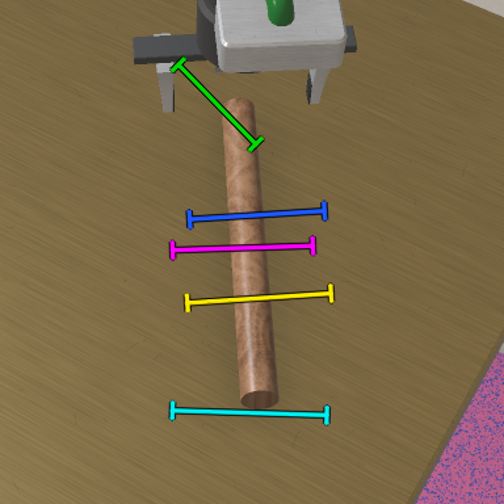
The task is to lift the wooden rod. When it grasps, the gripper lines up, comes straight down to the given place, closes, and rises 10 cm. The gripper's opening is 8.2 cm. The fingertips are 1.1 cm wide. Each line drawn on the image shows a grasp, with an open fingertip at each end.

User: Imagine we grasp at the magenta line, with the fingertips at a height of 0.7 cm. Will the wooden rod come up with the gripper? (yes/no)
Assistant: yes
